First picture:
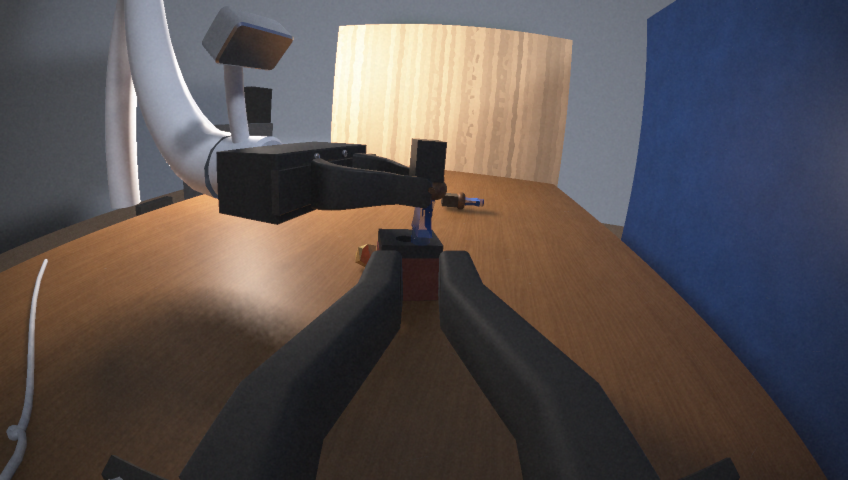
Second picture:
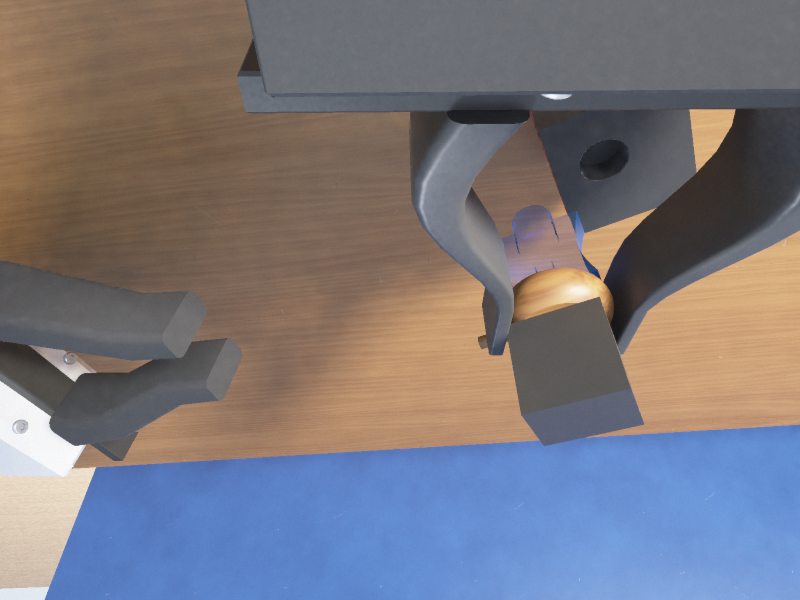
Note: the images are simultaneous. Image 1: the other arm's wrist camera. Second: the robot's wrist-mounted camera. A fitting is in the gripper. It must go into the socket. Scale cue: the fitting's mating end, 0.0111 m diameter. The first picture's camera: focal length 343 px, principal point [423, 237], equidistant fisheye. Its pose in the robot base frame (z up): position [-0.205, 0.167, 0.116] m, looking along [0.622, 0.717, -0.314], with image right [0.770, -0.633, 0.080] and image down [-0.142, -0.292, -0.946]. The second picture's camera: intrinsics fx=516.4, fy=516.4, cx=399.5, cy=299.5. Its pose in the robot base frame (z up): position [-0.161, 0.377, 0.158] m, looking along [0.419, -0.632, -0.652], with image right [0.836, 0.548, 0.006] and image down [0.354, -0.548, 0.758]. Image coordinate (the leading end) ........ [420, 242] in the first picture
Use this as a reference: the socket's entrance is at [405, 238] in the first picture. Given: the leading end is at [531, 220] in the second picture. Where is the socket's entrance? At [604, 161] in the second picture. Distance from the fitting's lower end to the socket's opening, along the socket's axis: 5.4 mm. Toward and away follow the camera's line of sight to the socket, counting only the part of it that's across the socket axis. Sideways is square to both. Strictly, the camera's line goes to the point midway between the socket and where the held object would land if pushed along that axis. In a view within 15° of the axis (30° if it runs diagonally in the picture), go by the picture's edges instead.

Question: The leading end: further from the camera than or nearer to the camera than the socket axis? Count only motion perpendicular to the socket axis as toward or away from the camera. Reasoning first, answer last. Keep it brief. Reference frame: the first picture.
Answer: The first picture: leading end at [420, 242], socket at [405, 238]
The second picture: leading end at [531, 220], socket at [604, 161]
Let g be the gap along the axis, d the offset away from the first picture's camera, and s the offset to the right in the first picture
s ≈ 9.8 mm
In the first picture it looks -1.8 mm out along the axis: 0.95 g + 0.32 d - 0.01 s = -1.8
In the second picture it looks -23.1 mm across the axis (right is positive): 0.96 d - 0.29 s = -23.1
Solving: g = 5.3 mm, d = -21.1 mm
Answer: nearer
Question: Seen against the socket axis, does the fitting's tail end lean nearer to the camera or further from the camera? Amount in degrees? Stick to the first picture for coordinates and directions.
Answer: 0°
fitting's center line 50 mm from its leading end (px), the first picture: [427, 160]
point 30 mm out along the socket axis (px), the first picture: [408, 195]
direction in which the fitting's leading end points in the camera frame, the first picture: [-0.08, 0.95, 0.31]
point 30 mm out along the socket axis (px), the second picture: [638, 237]
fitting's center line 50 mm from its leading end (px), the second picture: [570, 370]
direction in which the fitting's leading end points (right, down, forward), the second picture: [-0.01, -0.76, 0.65]
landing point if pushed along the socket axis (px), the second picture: [528, 207]
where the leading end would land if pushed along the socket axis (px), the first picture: [419, 250]
